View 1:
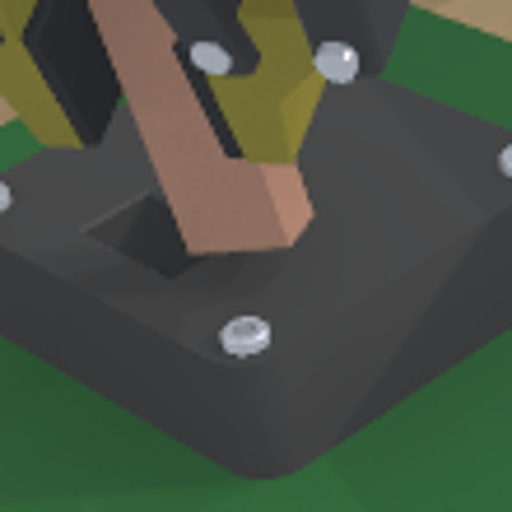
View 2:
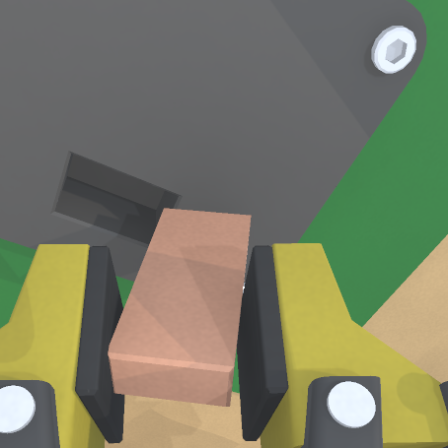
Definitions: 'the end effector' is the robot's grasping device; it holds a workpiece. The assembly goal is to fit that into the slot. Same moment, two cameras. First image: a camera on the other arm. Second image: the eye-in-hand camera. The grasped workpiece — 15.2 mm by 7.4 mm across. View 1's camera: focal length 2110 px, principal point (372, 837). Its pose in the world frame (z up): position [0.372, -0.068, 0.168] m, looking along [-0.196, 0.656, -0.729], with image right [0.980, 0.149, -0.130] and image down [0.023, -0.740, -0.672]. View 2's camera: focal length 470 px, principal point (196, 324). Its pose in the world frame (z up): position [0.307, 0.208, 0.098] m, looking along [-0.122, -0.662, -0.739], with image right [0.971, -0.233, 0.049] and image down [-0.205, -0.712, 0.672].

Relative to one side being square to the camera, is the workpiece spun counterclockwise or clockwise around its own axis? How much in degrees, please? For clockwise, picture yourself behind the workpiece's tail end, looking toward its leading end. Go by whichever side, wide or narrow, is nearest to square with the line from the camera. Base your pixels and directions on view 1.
Clockwise, 36°

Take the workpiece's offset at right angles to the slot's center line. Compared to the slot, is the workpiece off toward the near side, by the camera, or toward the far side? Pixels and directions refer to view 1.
Toward the near side, 11 mm.

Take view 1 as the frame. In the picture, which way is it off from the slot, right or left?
right

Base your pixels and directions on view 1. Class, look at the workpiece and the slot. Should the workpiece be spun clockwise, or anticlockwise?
clockwise

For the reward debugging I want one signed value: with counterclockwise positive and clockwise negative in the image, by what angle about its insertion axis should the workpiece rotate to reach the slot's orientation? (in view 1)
-24°

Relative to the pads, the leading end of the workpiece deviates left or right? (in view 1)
Right

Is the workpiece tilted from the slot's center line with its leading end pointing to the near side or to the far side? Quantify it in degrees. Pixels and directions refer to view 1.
Near side, 6°

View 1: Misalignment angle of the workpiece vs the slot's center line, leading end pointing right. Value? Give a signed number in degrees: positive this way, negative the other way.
+9
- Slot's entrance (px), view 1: (159, 233)
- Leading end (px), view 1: (252, 237)
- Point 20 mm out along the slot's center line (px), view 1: (126, 93)
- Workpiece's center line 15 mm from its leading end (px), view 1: (211, 130)
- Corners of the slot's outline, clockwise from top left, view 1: (81, 229), (147, 191), (238, 236), (171, 276)
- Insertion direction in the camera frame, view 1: [0.13, 0.67, 0.73]
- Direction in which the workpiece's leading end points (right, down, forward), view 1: [0.30, 0.70, 0.65]
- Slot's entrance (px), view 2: (116, 205)
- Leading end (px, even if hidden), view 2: (206, 228)
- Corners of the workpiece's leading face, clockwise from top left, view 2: (167, 209), (247, 216), (244, 247), (168, 240)
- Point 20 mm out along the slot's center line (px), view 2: (105, 271)
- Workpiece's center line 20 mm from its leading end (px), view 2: (189, 298)
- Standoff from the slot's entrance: 3 mm
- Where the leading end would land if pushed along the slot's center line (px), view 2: (205, 219)
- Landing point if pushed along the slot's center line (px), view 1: (256, 259)
